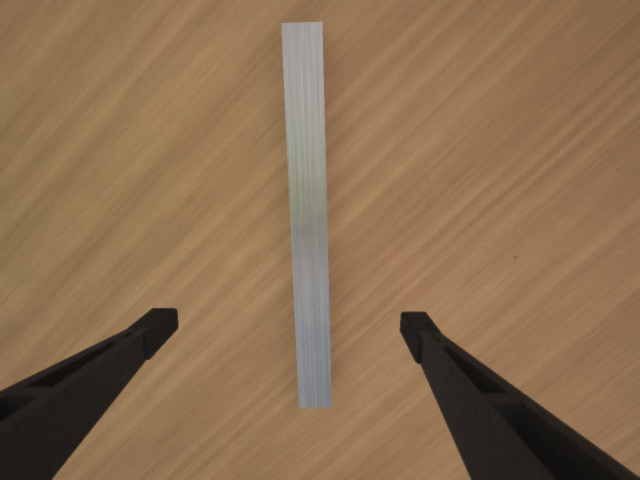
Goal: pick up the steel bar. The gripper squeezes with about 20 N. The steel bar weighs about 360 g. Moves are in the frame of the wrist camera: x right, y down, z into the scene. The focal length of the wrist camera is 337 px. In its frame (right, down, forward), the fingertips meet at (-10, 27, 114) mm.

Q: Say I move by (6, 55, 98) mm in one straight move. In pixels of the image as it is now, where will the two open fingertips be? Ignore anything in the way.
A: (254, 369) and (372, 371)

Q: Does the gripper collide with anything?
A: Yes

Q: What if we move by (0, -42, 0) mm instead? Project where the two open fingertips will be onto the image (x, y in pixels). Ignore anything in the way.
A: (178, 195) and (399, 198)
